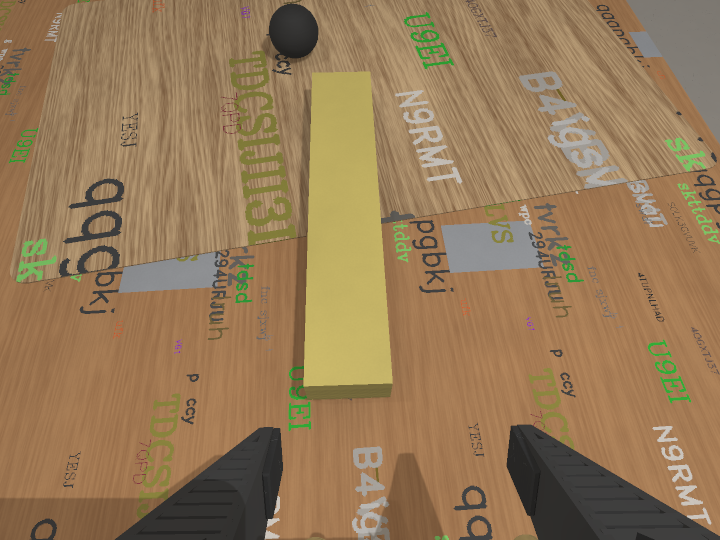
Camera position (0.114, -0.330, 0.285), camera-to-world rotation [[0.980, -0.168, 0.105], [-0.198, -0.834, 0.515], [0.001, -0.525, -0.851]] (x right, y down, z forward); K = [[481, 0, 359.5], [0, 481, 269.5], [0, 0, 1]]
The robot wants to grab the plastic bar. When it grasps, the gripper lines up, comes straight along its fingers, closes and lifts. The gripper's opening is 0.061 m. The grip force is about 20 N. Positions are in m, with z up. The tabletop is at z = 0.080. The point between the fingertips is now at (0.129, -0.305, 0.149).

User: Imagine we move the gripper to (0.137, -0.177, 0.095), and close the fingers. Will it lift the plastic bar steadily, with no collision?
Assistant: Yes.

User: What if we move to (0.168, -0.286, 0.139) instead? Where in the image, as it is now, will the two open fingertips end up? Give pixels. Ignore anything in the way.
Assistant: (403, 368) and (595, 366)
